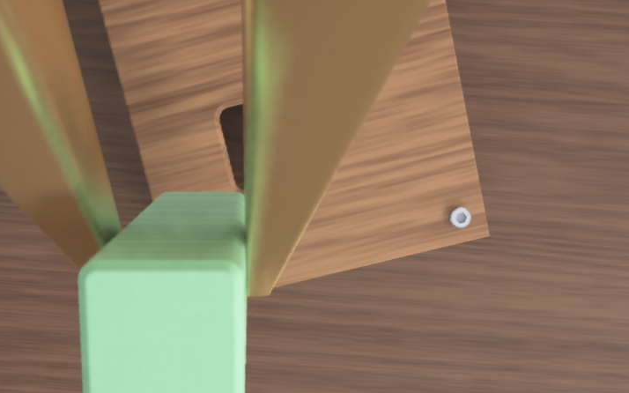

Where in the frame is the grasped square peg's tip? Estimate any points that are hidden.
(202, 235)
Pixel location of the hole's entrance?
(268, 142)
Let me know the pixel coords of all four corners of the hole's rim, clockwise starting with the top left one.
(216, 110), (300, 88), (319, 173), (237, 194)
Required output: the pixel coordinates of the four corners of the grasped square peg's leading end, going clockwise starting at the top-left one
(162, 196), (242, 196), (242, 274), (164, 274)
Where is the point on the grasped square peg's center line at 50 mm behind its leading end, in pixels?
(178, 297)
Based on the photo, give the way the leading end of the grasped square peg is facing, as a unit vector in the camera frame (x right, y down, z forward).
[0.00, -0.20, 0.98]
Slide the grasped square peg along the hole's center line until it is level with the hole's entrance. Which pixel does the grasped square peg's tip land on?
(206, 226)
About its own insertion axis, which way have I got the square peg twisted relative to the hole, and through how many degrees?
Clockwise, through 13.9 degrees.
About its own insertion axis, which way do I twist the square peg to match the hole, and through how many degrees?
Counterclockwise, through 13.9 degrees.
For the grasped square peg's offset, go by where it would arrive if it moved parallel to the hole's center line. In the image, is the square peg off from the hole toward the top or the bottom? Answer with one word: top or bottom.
bottom
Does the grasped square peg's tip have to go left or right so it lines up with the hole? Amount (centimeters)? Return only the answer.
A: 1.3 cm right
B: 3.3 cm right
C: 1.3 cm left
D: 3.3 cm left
A
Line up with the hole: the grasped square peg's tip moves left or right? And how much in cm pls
right, 1.3 cm
